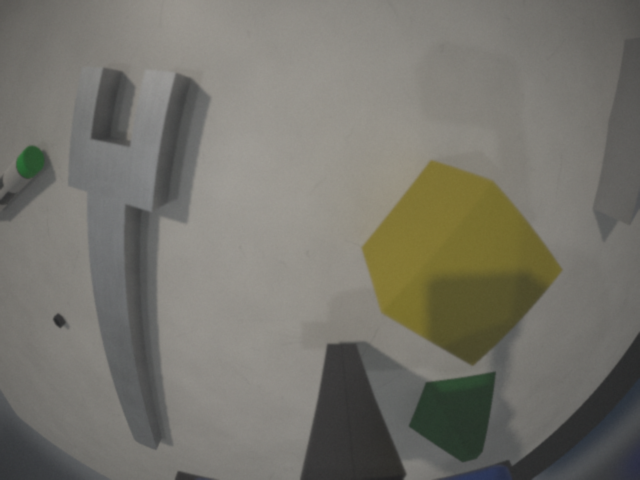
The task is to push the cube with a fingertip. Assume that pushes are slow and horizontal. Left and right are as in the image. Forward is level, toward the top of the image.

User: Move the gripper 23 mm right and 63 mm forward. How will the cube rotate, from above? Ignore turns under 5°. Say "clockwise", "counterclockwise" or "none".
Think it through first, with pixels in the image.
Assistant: The push goes from [340, 354] to [403, 238].
In the image, it goes mostly up.
The center of mass is at [456, 258]. Projected to the push's height, it's at [442, 243].
The push's line passes left of the center of mass.
Pushing up, left of the center of mass, turns it clockwise.
Answer: clockwise

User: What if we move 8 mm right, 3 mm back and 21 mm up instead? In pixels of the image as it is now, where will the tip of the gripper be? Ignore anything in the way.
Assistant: [359, 390]

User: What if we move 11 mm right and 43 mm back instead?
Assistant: [355, 403]
